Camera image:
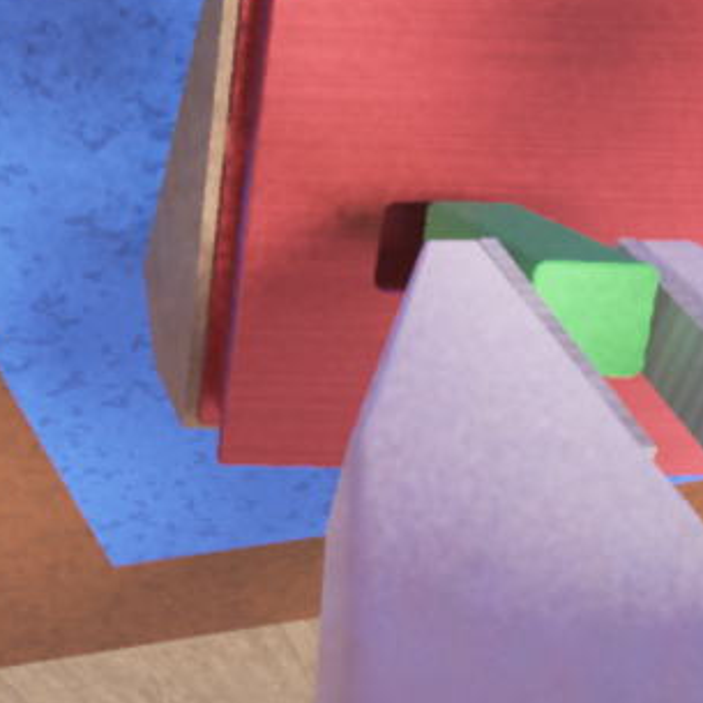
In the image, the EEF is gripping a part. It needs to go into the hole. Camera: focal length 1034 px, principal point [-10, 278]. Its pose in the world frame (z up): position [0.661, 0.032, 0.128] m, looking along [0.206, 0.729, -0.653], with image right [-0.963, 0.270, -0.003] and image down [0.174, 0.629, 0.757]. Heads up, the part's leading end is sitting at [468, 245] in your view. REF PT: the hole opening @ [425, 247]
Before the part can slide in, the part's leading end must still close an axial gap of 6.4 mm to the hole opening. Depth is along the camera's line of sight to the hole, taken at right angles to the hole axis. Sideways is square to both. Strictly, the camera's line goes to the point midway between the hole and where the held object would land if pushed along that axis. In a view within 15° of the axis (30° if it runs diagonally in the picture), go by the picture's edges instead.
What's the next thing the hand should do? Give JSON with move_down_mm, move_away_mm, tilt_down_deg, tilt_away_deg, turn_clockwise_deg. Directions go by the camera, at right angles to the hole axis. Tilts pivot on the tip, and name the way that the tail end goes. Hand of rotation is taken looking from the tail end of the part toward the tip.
{"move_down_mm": 2.9, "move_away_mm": -1.0, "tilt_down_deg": -1, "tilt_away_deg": 7, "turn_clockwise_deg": 2}

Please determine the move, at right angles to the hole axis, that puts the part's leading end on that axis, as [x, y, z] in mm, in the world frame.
[2.7, 1.0, 1.1]

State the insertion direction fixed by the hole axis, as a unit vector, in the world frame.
[0.16, 0.51, -0.85]

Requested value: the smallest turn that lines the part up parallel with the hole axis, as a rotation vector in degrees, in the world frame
[-4, -5, -4]

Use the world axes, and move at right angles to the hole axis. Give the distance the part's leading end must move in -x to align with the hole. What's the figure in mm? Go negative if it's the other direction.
-2.7
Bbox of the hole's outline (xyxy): [373, 201, 479, 293]
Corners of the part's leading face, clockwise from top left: [428, 200], [520, 203], [508, 289], [418, 286]
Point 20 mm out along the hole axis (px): [501, 295]
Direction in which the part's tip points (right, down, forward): [0.10, -0.24, 0.96]
